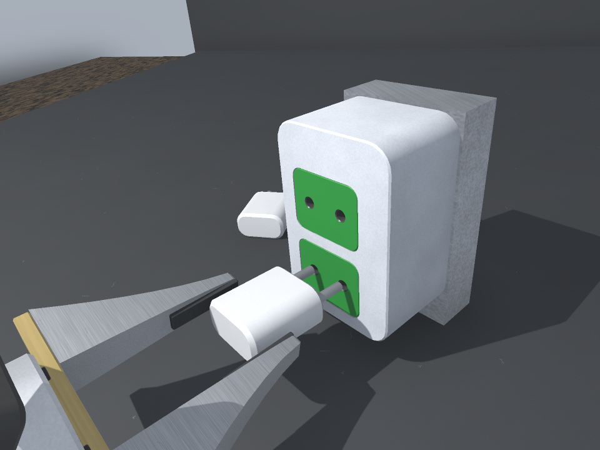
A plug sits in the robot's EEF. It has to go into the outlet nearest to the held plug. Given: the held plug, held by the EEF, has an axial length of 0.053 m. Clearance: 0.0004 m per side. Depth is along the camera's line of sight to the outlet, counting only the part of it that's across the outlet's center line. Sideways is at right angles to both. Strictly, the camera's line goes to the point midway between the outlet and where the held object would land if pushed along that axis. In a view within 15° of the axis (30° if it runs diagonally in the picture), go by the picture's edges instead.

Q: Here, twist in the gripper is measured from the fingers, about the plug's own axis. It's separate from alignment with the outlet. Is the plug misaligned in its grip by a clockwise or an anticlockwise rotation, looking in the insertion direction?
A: Anticlockwise
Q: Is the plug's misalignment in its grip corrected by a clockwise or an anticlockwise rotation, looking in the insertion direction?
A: Clockwise
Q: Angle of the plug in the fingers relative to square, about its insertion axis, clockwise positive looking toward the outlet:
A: -14°
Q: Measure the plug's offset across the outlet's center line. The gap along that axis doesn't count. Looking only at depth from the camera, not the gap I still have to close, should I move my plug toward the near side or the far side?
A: Toward the far side.
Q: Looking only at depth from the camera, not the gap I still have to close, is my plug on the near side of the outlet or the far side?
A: It's on the near side.
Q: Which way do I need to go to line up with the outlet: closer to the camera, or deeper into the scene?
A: Deeper into the scene.
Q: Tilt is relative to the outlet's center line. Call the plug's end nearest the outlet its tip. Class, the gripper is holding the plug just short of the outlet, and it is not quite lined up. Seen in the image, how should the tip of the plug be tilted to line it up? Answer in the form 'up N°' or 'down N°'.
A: up 2°
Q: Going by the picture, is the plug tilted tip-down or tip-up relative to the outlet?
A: tip-down
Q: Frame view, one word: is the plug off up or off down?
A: up
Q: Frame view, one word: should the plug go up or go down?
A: down
